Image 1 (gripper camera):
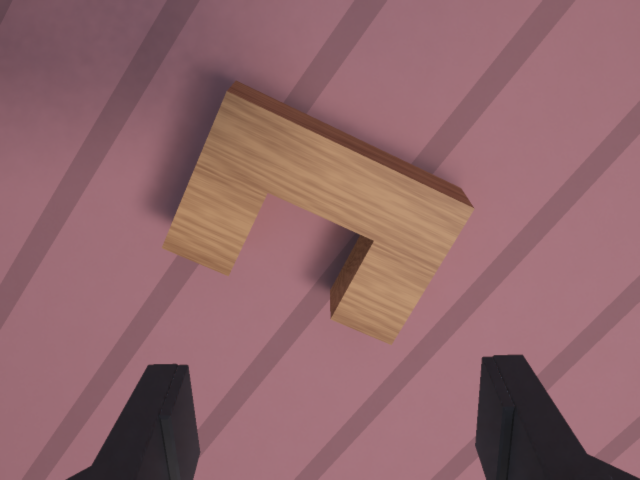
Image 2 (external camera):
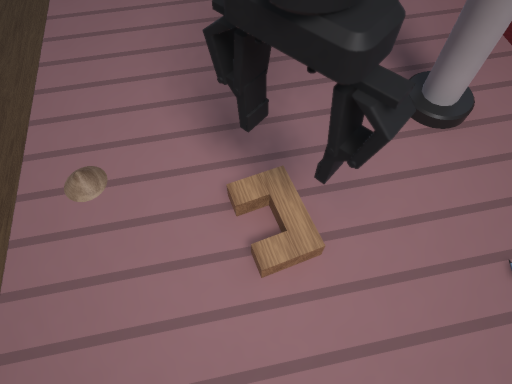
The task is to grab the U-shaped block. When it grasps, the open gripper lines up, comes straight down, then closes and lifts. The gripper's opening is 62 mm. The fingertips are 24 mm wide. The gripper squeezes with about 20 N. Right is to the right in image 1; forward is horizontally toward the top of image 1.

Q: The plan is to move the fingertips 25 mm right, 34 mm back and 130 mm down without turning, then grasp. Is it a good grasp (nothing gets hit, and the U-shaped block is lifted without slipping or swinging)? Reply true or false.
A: true

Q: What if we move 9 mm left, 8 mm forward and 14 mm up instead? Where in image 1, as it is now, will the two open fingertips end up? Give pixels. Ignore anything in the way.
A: (129, 421) and (450, 412)

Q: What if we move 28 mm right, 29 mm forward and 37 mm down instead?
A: (323, 224) and (567, 216)

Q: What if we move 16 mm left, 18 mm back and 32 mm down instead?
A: (164, 388) and (387, 382)

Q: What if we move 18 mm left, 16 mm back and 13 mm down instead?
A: (139, 429) and (388, 422)

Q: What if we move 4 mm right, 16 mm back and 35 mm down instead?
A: (238, 375) and (459, 370)

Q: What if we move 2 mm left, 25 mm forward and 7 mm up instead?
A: (169, 328) and (490, 319)

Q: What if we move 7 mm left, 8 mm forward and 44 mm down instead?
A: (197, 287) and (420, 281)
